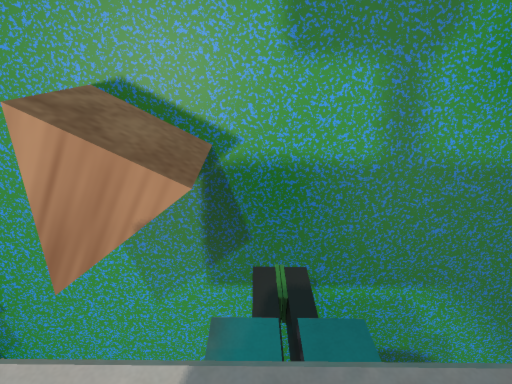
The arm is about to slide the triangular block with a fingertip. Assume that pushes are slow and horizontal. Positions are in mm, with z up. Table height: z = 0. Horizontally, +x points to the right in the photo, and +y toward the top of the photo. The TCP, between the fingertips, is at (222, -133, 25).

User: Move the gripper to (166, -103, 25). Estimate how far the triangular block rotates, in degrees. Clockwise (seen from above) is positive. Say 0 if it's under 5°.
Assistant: 35

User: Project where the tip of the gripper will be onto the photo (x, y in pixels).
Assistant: (110, 203)

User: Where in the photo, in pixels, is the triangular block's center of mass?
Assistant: (116, 176)
